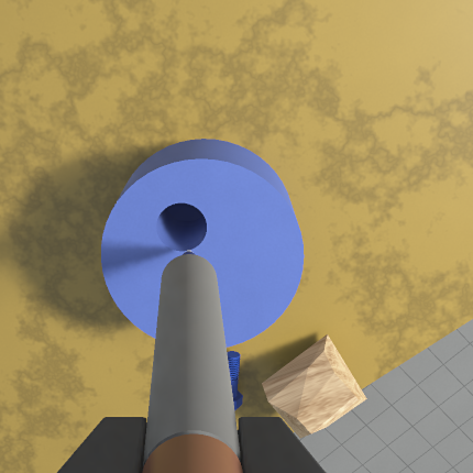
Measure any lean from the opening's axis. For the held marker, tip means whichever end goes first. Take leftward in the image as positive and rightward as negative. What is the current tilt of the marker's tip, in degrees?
3°
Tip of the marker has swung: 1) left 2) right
1
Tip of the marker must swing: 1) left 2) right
2
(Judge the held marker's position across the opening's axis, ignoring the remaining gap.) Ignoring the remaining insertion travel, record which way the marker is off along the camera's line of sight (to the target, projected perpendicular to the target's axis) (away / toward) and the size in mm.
Away, 6.3 mm
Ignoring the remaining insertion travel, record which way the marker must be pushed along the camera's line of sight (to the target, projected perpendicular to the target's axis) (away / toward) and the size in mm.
Toward, 6.3 mm
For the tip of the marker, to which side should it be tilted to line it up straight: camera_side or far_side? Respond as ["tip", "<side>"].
["tip", "camera_side"]
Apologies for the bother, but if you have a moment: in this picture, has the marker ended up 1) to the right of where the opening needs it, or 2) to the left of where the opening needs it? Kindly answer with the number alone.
1
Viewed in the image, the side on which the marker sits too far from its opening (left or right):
Right
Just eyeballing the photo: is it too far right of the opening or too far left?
It's too far right.
